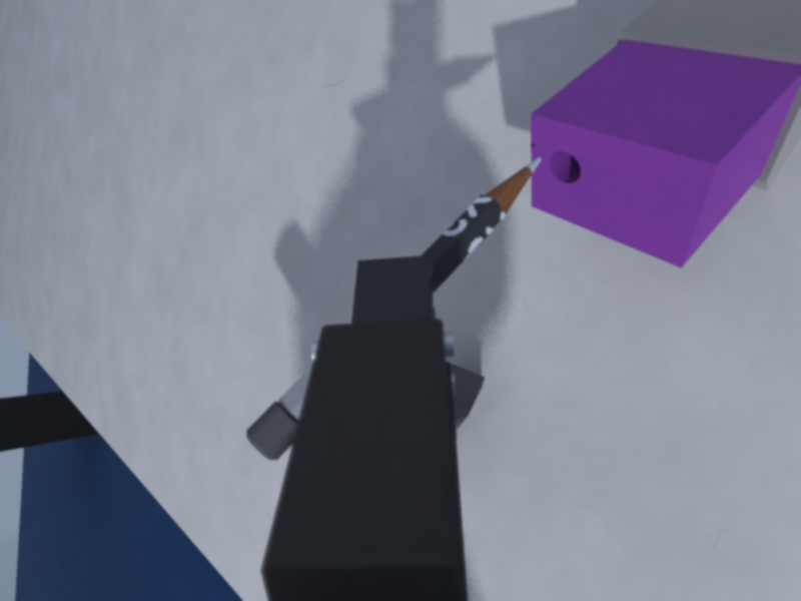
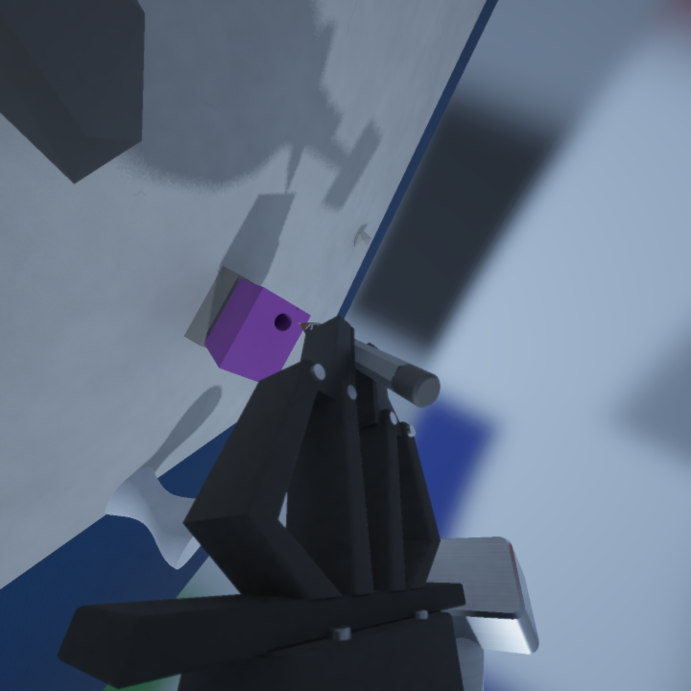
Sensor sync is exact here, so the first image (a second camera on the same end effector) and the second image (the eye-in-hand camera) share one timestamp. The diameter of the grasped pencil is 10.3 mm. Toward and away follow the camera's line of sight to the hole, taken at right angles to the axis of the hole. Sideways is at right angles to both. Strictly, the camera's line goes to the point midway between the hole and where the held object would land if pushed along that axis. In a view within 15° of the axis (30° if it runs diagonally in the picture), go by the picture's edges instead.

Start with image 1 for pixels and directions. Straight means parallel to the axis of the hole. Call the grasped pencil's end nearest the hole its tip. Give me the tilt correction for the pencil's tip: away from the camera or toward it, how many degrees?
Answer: Away from the camera, 5°
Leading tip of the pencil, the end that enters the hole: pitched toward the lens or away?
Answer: Toward the lens
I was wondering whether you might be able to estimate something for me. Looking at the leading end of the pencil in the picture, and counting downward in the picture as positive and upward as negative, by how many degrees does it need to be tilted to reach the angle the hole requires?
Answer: +4°
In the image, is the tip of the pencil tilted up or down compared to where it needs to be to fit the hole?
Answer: up
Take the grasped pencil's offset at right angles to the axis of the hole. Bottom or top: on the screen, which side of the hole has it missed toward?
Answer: top
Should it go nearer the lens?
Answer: No
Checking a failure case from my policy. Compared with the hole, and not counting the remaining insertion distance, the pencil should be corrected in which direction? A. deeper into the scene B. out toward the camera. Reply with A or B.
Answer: A
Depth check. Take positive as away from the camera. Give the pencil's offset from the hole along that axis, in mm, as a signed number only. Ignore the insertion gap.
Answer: -2.3
